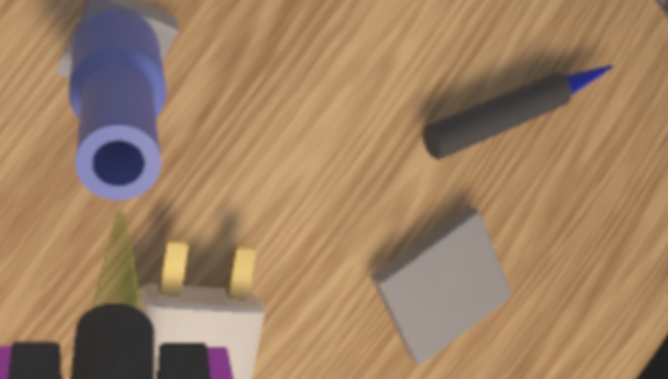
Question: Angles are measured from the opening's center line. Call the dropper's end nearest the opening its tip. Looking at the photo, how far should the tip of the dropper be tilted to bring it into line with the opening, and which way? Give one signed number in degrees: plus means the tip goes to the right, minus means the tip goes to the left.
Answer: -2°
